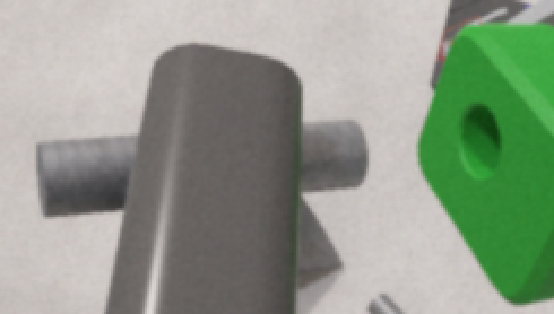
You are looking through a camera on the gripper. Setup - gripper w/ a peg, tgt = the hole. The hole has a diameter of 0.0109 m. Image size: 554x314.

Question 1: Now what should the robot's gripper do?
It's lined up and straight, so slide it straight in.
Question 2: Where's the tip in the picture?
(352, 153)
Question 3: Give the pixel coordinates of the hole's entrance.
(478, 141)
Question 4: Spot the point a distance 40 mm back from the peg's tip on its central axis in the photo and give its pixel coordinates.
(68, 177)
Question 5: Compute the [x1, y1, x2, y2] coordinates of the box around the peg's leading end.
[337, 119, 368, 188]
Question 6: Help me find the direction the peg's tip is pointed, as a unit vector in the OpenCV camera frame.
[0.95, -0.08, 0.30]
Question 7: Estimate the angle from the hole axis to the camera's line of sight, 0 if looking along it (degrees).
55.6 degrees
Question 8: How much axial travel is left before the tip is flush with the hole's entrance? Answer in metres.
0.0217 m
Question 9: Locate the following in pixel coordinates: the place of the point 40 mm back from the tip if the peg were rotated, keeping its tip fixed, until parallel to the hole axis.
(68, 178)
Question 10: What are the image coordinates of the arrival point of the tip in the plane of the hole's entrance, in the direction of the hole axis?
(479, 142)
